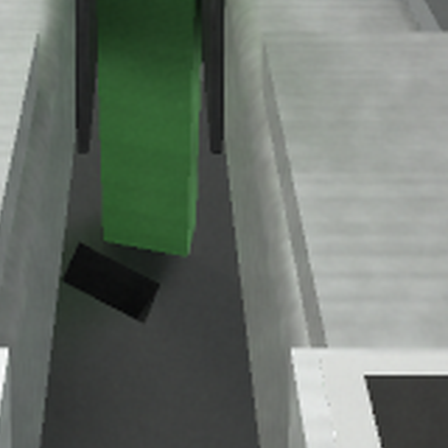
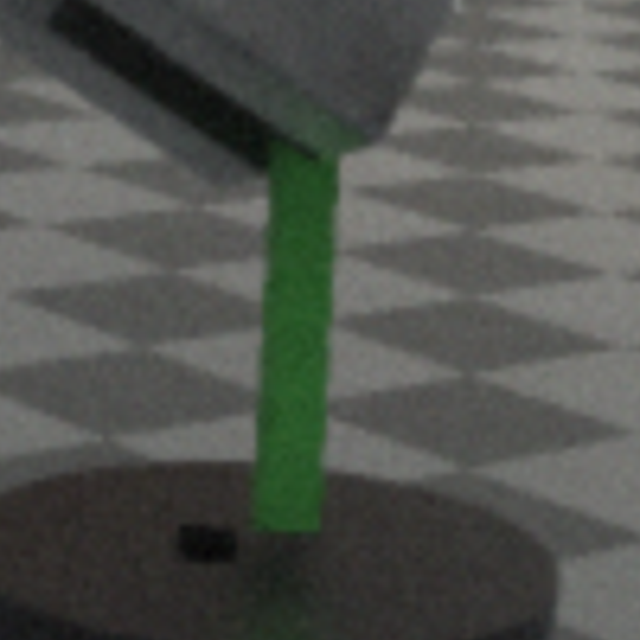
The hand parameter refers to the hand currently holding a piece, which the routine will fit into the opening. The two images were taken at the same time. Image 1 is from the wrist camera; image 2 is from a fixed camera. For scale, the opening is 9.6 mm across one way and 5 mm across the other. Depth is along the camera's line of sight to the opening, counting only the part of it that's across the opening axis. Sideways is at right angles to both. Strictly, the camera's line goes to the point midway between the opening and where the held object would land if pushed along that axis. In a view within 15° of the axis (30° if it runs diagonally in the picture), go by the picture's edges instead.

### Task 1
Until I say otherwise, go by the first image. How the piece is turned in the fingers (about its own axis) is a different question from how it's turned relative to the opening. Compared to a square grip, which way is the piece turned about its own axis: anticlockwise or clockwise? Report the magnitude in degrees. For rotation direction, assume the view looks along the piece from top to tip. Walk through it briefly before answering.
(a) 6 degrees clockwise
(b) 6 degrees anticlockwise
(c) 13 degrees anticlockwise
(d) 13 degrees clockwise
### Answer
Across its tip, its midline runs from [108, 223] to [191, 239]
Square in the fingers, that would run from [107, 231] to [192, 231]
So it's rolled about 13° clockwise
Final answer: d

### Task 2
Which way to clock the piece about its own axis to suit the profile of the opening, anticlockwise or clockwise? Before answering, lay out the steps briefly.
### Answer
Across its tip, its midline runs from [108, 223] to [191, 239]
Matched to the opening, that would run from [109, 219] to [190, 243]
So it's rolled about 7° anticlockwise
Final answer: Clockwise

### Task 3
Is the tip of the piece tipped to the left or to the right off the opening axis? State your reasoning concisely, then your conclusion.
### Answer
Tip at [149, 231]
30 mm back along its center line: [149, 38]
If it were straight, that would be at [249, 76]
The difference has a component of 104.0 px to the left
At about 10.74 px/mm, that's 104.0 / 10.74 = 9.7 mm
Its top leans asin(9.7 / 30) = 19° that way, so its tip points to the right
Final answer: Right

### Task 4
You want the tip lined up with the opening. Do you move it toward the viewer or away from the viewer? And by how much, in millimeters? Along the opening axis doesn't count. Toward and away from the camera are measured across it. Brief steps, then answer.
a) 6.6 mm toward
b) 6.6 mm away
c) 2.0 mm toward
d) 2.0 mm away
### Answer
The first image: tip at [149, 231], opening at [111, 282]
The second image: tip at [285, 531], opening at [207, 544]
Let g be the gap along the axis, d the offset away from the first image's camera, and s the offset to the right in the first image
s ≈ 0.5 mm
In the first image it looks 6.6 mm out along the axis: 0.52 g + 0.85 d = 6.6
In the second image it looks 1.4 mm out along the axis: 0.95 g - 0.05 d - 0.31 s = 1.4
Solving: g = 2.0 mm, d = 6.6 mm
Final answer: a
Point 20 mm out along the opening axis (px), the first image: [172, 186]
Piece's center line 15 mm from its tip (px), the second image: [294, 347]
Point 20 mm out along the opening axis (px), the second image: [218, 306]
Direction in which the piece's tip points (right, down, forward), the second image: [-0.06, 0.99, 0.11]
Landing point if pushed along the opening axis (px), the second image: [283, 554]
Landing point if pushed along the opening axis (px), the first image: [144, 240]
